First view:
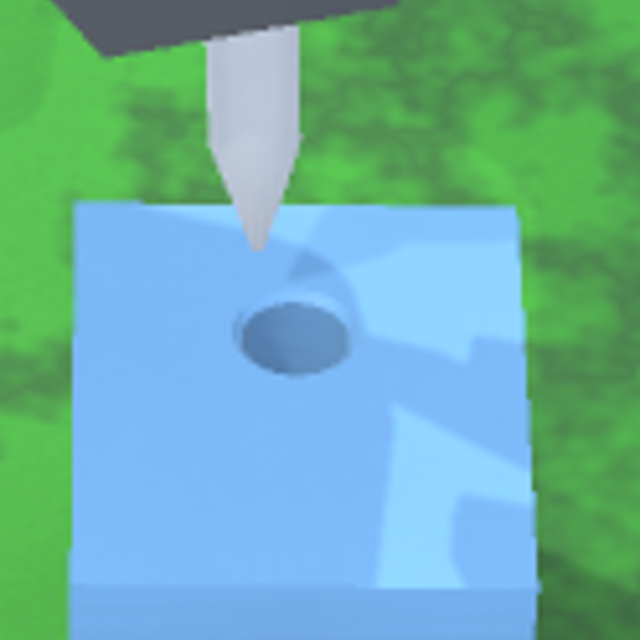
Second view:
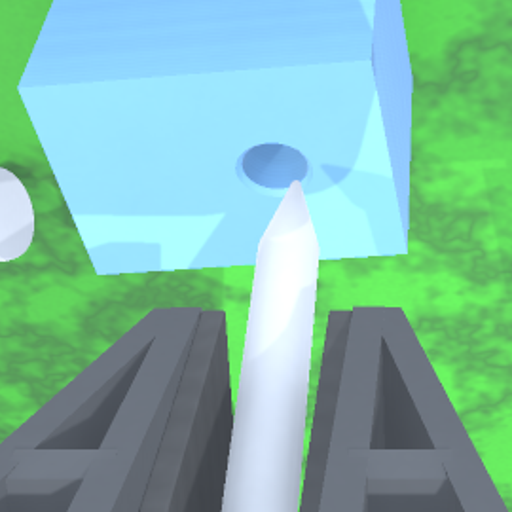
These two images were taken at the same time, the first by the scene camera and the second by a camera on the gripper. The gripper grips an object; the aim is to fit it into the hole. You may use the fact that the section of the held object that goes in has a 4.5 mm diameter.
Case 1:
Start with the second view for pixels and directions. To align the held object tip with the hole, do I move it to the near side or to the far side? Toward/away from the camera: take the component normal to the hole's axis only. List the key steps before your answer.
The second view: tip at (296, 183), hole at (274, 170)
The first view: tip at (258, 247), hole at (295, 332)
Let g be the gap along the axis, d the offset away from the second view's camera, and s the offset to the right in the second view
s ≈ 1.9 mm
In the second view it looks 0.8 mm out along the axis: 0.74 g + 0.68 d - 0.01 s = 0.8
In the first view it looks -2.0 mm across the axis (right is positive): 0.97 d + 0.23 s = -2.0
Solving: g = 3.4 mm, d = -2.5 mm
Answer: Far side

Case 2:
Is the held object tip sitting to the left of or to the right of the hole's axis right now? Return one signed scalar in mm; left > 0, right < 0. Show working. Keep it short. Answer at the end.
Tip at (296, 183), hole at (274, 170)
Gap along the axis ≈ 3.4 mm
Pushed straight in, it lands at (300, 151)
Its miss has a component of 23.0 px right
Scale that way ≈ 12.36 px/mm
Offset = 23.0 / 12.36 = 1.9 mm
Answer: -1.9

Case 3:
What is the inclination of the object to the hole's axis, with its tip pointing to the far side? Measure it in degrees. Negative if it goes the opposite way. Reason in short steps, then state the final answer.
If it were straight, the object would be seen about 48° from end-on
It's seen about 45° from end-on
Its rear end leans 48 - 45 = 3° to the near side, so its tip points to the far side
Answer: 3
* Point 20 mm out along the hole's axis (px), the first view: (308, 18)
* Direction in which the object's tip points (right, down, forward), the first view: [0.03, 0.62, 0.78]
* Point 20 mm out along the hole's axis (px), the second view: (241, 388)
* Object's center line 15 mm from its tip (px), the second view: (278, 341)
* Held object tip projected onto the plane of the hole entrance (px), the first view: (256, 298)
